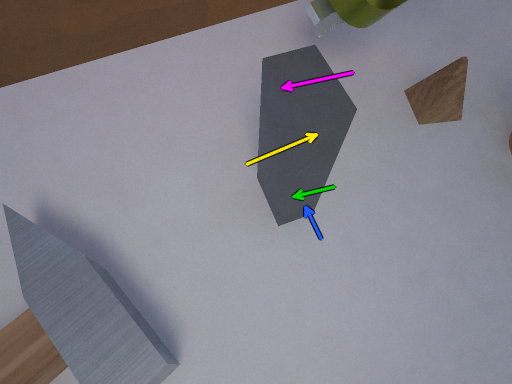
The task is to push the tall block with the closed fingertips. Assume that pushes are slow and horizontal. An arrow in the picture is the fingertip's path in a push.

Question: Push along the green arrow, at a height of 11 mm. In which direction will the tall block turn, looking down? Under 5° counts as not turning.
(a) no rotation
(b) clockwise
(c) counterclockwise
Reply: b

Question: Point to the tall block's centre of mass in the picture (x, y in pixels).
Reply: [293, 153]
